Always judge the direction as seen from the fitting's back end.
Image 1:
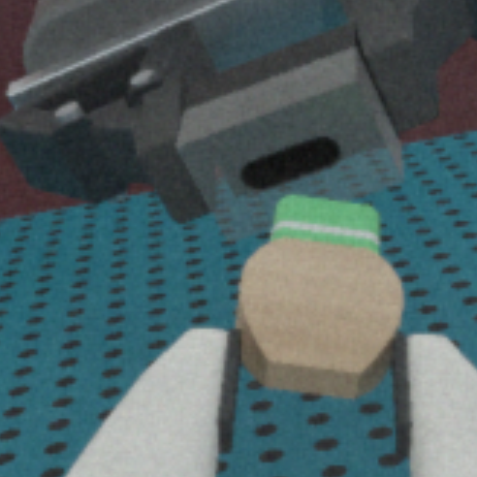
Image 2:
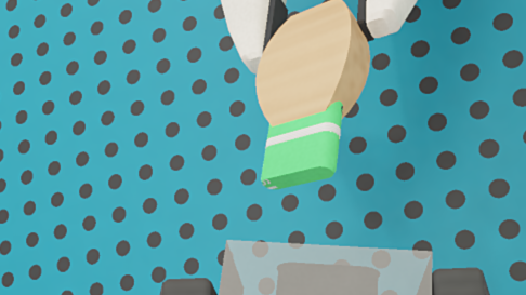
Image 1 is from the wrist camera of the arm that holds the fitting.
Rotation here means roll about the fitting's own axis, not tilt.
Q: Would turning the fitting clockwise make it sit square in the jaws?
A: No
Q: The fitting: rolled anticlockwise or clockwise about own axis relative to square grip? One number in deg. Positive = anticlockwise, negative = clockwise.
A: -5.7
